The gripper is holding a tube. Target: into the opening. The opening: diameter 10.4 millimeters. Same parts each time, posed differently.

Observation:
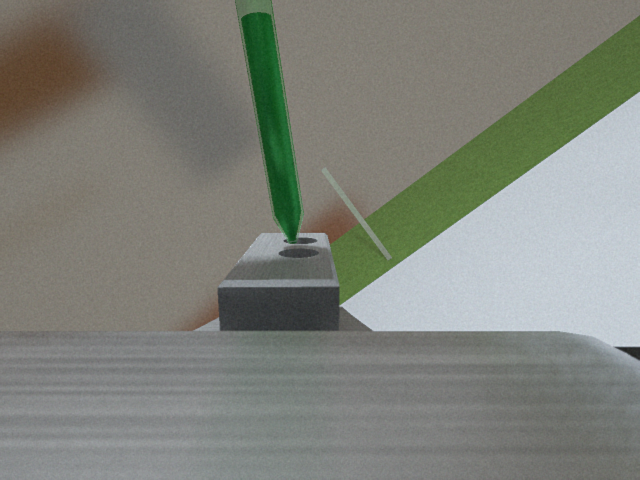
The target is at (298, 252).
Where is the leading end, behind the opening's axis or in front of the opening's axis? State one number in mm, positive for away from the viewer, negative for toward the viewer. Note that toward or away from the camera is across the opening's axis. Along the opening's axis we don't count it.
7.0

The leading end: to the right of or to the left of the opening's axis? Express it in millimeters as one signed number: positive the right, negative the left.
-1.5
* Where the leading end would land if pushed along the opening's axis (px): (293, 247)
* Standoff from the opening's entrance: 1.2 mm

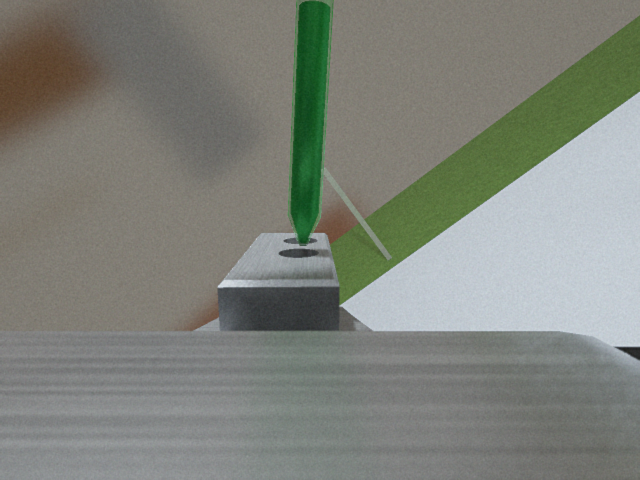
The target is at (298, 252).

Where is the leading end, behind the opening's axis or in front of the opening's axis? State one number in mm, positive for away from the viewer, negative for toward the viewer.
1.1

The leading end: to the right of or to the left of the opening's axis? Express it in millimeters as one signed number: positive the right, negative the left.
1.1
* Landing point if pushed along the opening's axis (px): (302, 251)
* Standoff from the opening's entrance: 1.8 mm

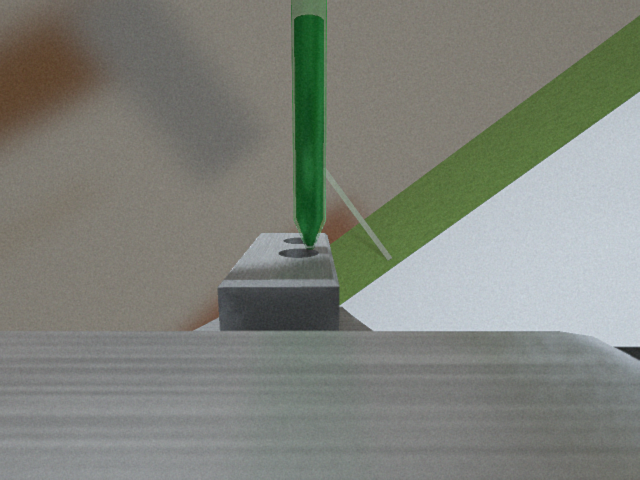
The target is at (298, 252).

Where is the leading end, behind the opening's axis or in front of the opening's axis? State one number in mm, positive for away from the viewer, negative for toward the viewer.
4.0

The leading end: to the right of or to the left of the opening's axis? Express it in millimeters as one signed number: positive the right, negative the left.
2.9
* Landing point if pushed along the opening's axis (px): (309, 249)
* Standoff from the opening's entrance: 0.2 mm
